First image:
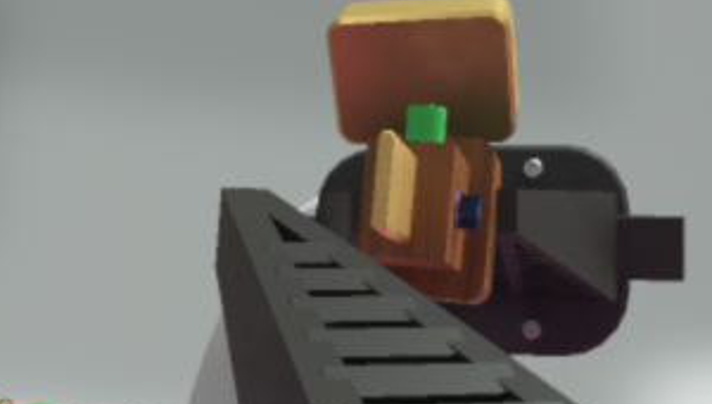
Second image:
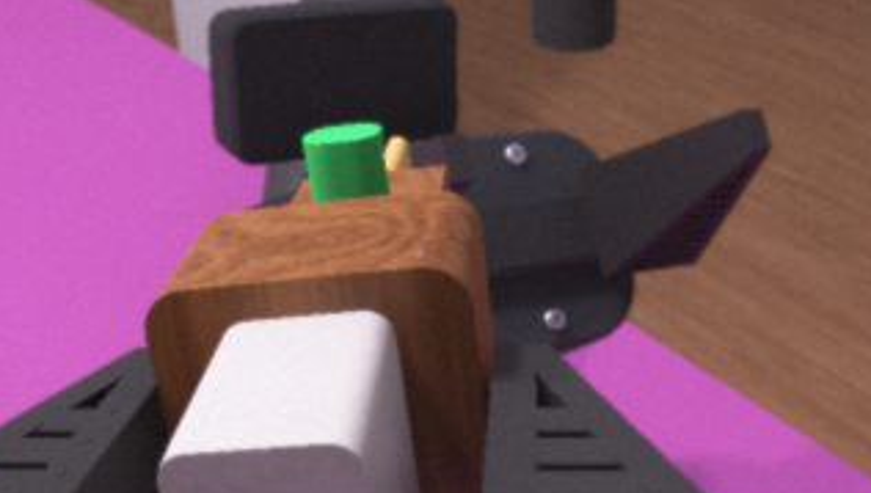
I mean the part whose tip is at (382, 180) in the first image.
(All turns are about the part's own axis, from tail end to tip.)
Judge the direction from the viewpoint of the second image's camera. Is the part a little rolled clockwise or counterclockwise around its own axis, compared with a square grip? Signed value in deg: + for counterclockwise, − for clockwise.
5
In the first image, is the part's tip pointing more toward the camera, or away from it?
Toward
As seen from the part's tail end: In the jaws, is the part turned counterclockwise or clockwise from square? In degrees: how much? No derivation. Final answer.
5 degrees counterclockwise
